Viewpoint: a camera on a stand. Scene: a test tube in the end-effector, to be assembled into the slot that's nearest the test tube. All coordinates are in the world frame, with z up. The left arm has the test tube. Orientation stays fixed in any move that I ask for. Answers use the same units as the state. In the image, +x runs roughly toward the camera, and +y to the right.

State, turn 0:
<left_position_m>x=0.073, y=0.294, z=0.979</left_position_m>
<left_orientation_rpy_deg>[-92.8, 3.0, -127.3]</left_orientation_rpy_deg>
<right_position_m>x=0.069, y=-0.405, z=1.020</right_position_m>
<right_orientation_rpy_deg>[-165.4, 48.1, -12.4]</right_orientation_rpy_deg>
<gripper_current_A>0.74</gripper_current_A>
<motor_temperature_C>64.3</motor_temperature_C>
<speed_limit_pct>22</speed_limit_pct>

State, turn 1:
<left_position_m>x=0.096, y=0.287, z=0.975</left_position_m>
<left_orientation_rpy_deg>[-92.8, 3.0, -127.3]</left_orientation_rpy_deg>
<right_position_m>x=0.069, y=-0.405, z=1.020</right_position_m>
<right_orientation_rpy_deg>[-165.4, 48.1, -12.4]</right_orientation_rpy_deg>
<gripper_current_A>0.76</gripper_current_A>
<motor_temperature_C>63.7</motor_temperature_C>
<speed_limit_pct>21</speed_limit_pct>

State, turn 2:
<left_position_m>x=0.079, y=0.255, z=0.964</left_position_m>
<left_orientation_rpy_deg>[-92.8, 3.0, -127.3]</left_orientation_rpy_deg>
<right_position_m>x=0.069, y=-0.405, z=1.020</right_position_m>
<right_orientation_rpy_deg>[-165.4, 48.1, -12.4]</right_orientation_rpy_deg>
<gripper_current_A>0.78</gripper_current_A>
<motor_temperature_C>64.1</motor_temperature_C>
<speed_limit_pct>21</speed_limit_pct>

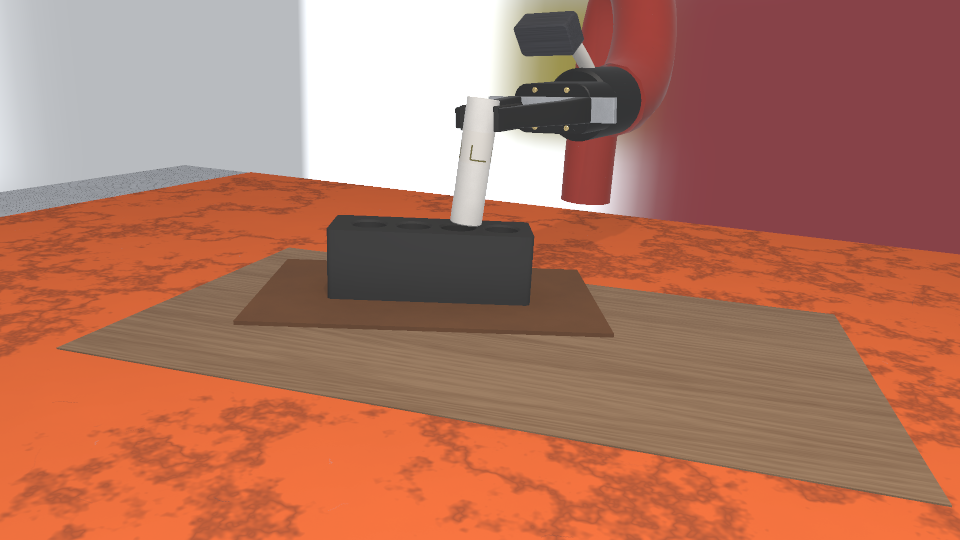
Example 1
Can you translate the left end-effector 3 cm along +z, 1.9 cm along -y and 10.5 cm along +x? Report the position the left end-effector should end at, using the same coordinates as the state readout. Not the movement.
x=0.184, y=0.236, z=0.994

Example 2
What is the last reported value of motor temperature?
64.1 C
